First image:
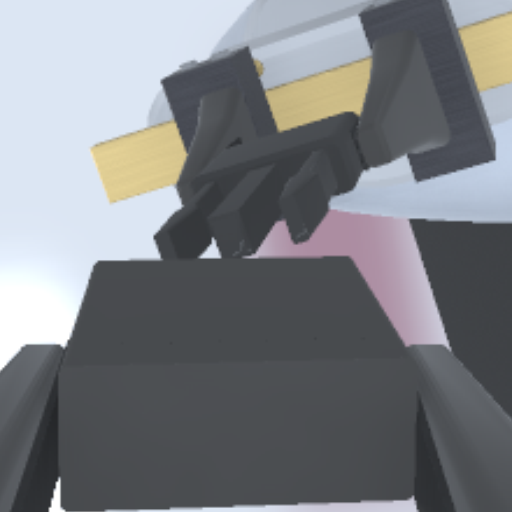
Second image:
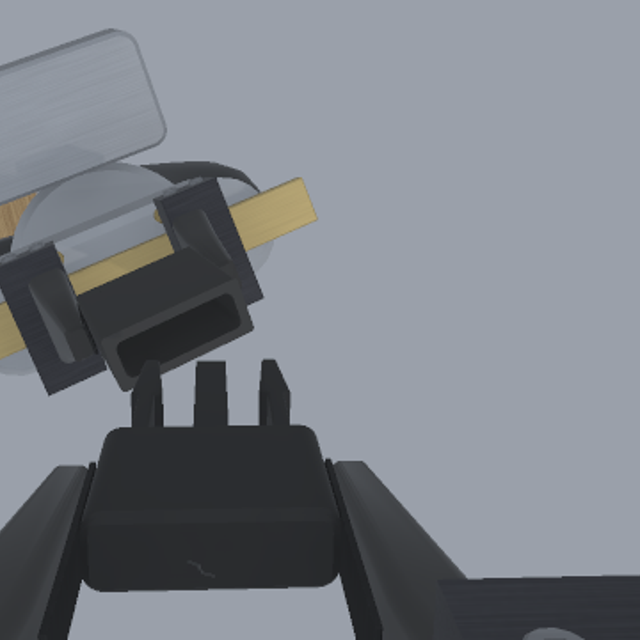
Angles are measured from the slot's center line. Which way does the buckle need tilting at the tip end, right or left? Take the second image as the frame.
Left
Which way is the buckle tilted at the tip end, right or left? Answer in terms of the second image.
Right
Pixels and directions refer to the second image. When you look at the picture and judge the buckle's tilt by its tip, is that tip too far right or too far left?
The tip is too far right.
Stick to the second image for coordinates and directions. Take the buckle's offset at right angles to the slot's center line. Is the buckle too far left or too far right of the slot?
left
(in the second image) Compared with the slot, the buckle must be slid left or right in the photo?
Right
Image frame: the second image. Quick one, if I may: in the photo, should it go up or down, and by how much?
Down, 1 mm
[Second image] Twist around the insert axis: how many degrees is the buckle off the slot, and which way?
20°, clockwise
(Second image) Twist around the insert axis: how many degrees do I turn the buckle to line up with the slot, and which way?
20°, counterclockwise
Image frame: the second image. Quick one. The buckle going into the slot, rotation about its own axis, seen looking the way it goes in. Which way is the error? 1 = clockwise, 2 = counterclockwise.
1
